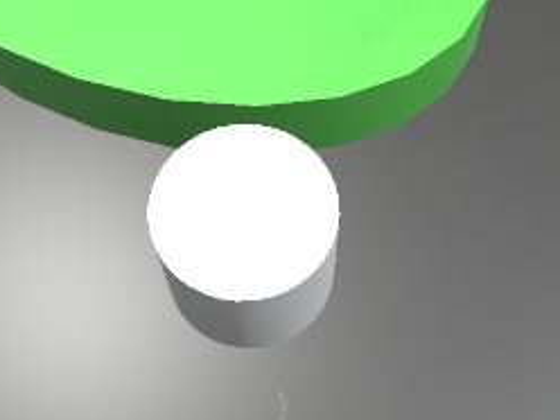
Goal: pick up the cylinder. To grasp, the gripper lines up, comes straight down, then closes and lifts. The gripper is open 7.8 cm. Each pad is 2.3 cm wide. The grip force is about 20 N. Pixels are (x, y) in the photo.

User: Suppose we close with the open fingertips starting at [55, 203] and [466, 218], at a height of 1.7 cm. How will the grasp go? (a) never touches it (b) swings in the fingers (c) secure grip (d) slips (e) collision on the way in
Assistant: c
